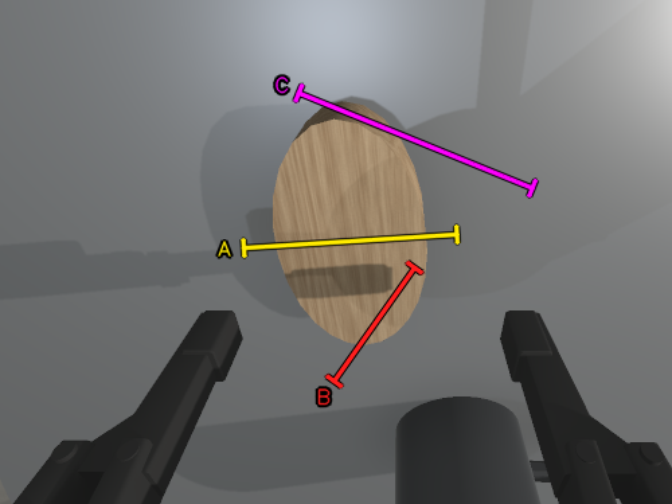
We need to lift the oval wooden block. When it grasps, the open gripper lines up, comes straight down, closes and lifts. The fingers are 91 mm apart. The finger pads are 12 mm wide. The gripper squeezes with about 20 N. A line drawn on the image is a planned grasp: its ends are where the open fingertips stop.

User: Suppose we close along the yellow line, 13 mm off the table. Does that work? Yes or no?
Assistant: Yes
